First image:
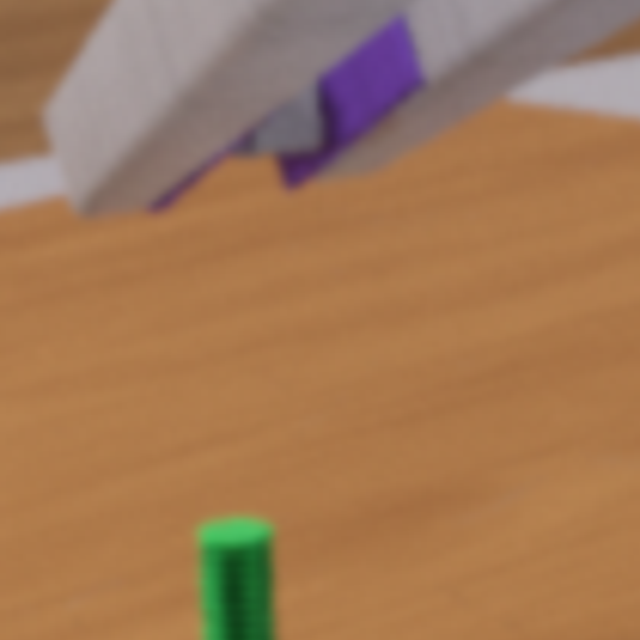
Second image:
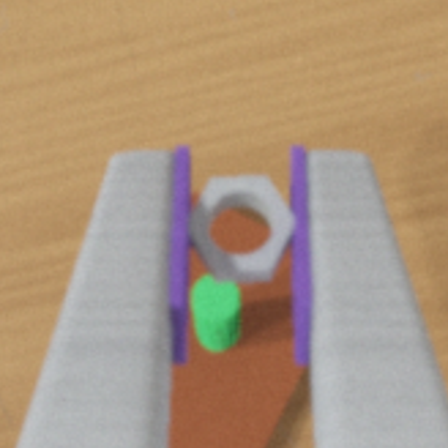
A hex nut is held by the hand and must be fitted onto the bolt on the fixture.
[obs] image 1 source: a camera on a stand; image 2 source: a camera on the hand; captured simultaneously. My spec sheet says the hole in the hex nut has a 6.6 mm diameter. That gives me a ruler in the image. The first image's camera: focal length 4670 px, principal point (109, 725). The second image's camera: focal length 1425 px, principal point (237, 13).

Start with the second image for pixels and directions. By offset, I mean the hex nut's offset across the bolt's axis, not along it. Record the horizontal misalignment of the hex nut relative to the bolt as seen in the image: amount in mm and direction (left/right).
3.0 mm right
